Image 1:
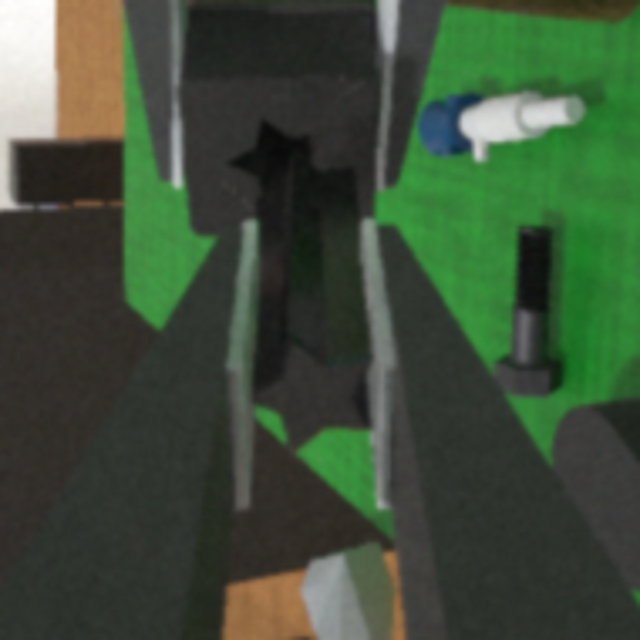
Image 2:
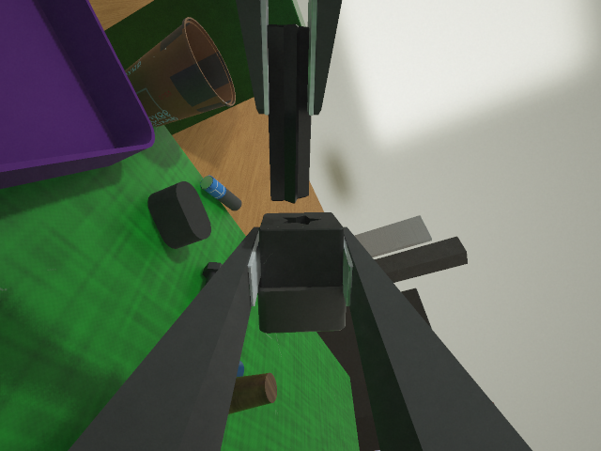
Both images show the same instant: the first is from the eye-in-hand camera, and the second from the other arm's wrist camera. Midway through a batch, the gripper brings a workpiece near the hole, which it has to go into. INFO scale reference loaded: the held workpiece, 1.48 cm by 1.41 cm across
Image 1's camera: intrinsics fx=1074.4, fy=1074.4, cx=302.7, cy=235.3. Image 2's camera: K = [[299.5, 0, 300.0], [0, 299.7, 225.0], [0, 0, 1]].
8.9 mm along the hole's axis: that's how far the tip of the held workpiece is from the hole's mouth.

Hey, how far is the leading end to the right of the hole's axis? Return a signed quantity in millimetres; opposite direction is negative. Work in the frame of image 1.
4
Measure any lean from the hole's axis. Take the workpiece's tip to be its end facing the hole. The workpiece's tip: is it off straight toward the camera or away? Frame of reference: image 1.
Away, by 13°.
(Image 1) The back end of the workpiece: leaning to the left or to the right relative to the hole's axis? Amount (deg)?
left, 1°
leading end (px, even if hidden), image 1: (310, 195)
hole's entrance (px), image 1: (280, 161)
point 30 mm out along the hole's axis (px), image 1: (280, 290)
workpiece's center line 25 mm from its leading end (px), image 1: (311, 270)
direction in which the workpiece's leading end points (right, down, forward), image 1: [0.00, -0.41, 0.91]
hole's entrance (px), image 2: (299, 219)
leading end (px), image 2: (288, 197)
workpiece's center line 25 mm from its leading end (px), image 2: (288, 128)
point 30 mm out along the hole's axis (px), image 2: (299, 138)
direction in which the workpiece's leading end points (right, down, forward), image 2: [-0.02, 0.89, 0.46]
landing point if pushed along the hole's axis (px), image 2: (288, 220)
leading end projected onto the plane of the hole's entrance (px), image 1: (309, 161)
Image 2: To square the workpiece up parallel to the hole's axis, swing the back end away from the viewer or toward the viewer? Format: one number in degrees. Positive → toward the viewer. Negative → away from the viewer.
-13
